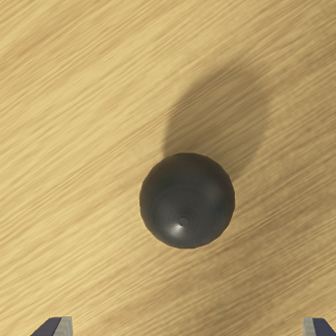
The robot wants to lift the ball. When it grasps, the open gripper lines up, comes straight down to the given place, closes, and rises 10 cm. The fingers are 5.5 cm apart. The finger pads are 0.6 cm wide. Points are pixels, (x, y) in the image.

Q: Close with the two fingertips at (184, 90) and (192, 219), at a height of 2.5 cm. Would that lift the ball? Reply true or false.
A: false
